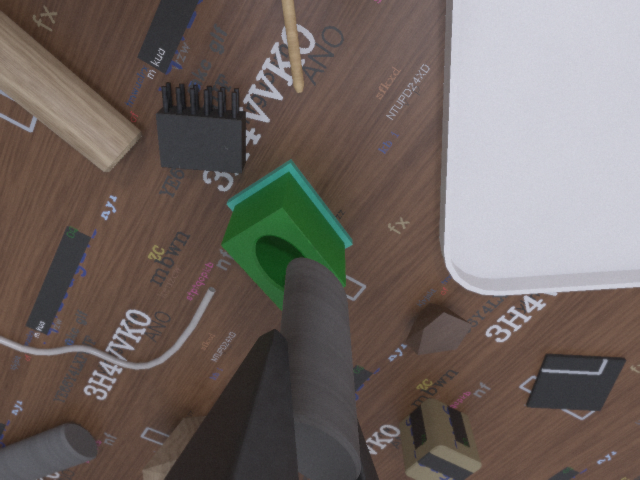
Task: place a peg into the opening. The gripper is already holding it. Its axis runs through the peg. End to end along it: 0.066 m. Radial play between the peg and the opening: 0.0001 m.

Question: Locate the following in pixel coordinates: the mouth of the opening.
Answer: (284, 266)
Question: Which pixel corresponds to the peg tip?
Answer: (317, 287)
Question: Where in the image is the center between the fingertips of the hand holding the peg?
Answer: (310, 375)
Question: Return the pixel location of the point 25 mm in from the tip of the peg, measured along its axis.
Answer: (317, 336)
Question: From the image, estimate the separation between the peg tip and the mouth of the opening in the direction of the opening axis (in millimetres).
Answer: 15.9 mm
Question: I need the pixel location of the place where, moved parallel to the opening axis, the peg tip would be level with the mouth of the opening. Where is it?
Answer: (318, 261)
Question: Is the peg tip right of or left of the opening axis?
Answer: Right
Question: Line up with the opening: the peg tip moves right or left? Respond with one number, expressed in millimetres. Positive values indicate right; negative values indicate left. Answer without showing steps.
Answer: -12.5
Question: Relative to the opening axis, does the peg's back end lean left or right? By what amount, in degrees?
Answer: Right, 1°
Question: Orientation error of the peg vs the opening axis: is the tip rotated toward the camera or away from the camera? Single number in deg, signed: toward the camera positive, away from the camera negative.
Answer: -1
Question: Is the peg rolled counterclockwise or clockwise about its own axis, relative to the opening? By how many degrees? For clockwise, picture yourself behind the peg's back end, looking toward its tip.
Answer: Clockwise, 1°
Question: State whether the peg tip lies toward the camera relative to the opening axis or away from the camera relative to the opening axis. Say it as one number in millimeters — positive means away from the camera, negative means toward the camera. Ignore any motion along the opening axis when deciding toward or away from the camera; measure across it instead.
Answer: -3.8
